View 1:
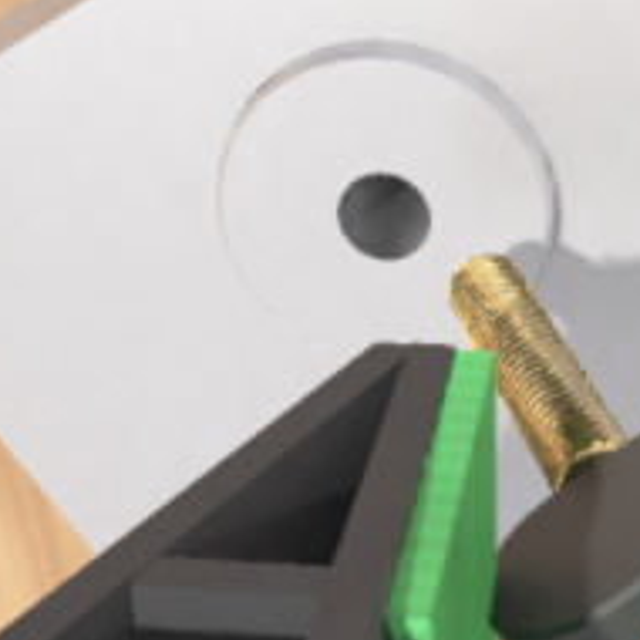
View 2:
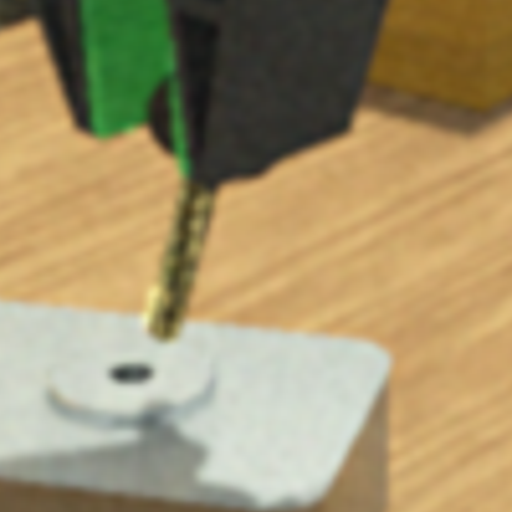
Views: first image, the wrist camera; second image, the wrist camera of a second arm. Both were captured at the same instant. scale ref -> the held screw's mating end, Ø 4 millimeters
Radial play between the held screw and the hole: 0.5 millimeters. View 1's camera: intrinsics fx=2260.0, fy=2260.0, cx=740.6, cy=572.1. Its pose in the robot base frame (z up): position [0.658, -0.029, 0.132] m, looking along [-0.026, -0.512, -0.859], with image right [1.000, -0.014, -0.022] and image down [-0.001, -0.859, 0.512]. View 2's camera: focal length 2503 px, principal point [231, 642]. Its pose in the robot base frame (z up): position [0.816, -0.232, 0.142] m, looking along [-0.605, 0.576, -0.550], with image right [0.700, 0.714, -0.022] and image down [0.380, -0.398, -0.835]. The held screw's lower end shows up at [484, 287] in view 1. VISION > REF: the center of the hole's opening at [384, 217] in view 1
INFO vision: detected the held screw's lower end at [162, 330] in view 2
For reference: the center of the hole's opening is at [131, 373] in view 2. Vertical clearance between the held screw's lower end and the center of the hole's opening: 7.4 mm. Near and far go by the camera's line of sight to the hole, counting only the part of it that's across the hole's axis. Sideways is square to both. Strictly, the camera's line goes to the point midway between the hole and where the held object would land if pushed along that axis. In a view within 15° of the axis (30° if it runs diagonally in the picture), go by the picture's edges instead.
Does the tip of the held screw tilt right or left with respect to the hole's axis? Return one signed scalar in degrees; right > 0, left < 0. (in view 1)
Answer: -19
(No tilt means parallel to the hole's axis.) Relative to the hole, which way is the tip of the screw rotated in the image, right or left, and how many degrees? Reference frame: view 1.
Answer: Left, 19 degrees
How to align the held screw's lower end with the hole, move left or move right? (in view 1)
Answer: left
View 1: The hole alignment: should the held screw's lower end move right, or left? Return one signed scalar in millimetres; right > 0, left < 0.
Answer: -6.0
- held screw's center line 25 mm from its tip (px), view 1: [622, 520]
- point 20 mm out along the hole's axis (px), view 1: [315, 382]
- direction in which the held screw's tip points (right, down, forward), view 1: [-0.32, -0.49, 0.81]
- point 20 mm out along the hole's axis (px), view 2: [123, 198]
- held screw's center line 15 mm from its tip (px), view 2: [191, 218]
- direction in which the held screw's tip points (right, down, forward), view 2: [-0.21, 0.65, 0.73]
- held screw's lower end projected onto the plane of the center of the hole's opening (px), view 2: [165, 394]
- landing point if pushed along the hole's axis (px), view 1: [501, 231]
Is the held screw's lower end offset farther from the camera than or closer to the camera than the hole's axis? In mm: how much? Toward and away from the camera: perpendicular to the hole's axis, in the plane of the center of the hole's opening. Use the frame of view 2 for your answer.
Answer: closer, 5.2 mm
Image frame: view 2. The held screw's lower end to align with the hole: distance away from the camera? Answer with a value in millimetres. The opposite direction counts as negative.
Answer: 5.2
